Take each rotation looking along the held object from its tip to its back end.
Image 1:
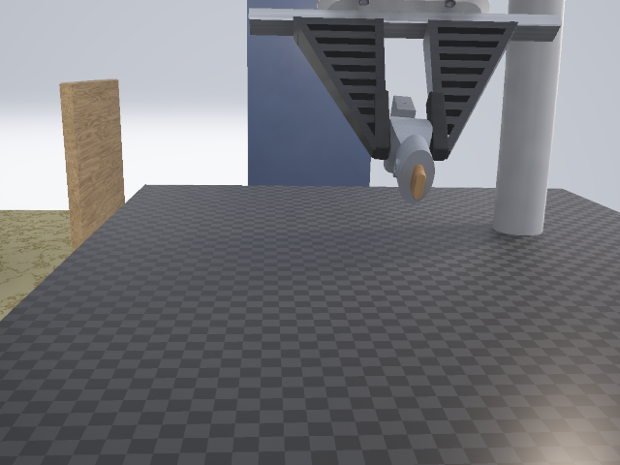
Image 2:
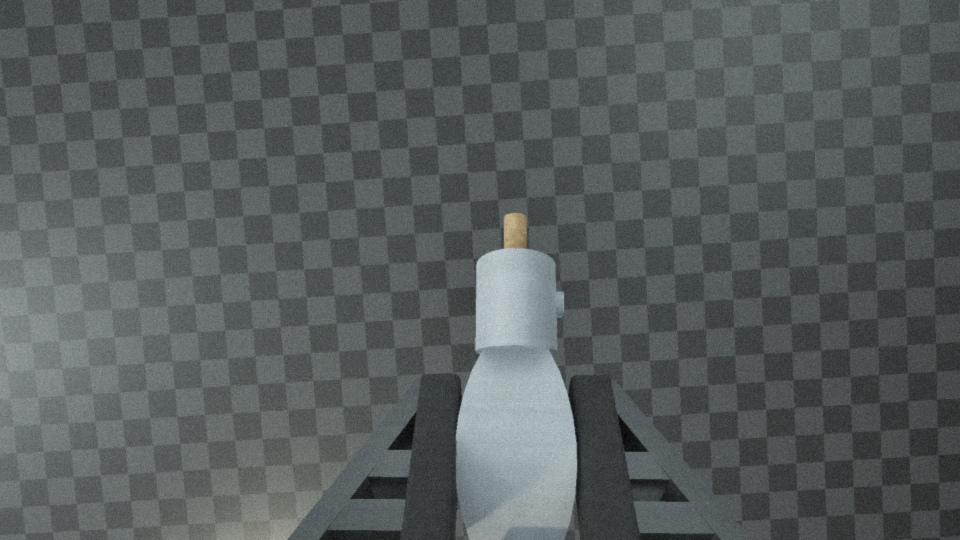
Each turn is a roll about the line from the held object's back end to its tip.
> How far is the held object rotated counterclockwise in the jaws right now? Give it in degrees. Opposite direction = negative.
-4

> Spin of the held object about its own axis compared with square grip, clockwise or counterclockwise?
Clockwise
